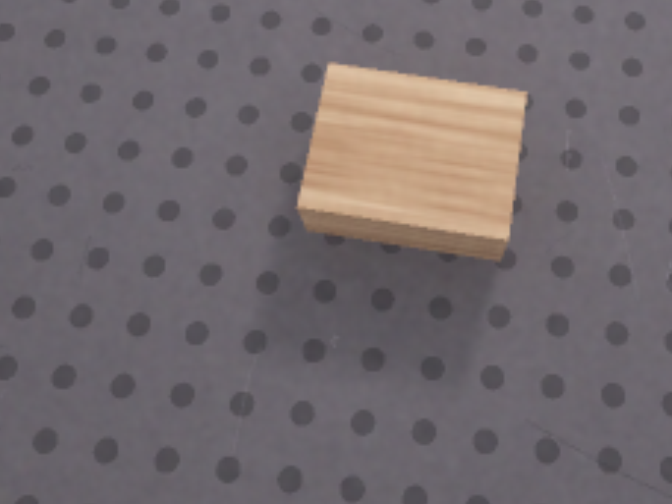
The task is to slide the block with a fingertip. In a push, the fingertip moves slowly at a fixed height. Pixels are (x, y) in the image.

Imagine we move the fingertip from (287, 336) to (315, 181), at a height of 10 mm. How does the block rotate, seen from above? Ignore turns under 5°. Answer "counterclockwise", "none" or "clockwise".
clockwise
